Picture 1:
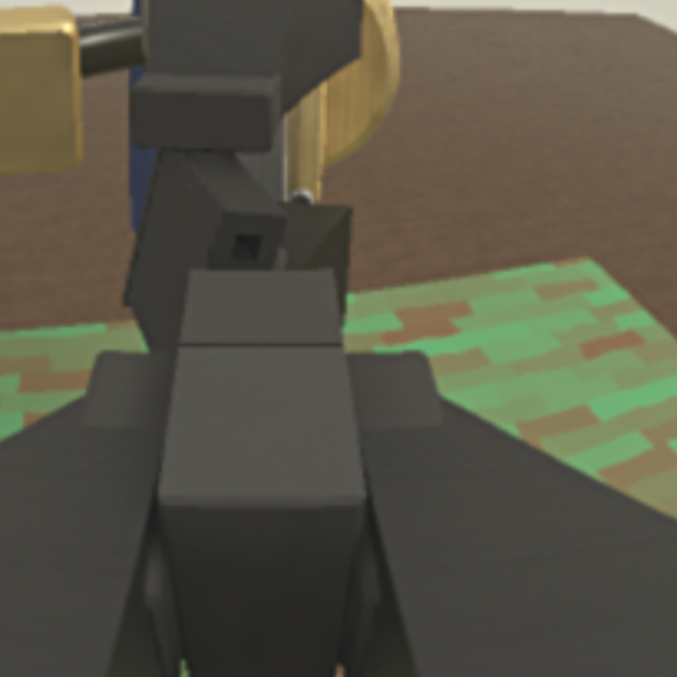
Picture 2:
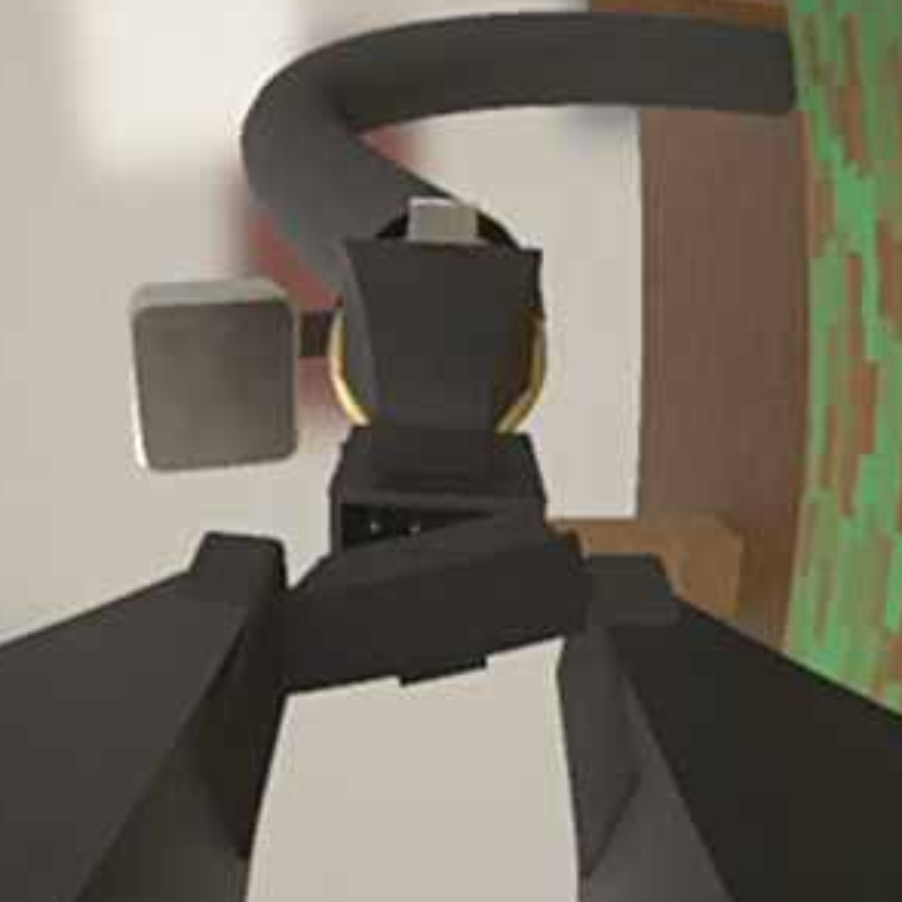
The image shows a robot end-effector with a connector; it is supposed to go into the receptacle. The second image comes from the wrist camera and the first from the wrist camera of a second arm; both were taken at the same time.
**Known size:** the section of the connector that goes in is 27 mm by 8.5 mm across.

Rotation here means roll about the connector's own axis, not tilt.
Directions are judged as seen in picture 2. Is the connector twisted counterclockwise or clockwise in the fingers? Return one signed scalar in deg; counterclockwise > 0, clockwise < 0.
17
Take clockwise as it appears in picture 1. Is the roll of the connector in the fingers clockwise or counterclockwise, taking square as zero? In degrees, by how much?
Clockwise, 17 degrees
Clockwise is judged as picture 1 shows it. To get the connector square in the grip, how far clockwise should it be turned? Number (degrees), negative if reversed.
-17
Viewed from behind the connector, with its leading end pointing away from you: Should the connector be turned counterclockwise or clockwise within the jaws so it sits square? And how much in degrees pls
Clockwise, 17 degrees
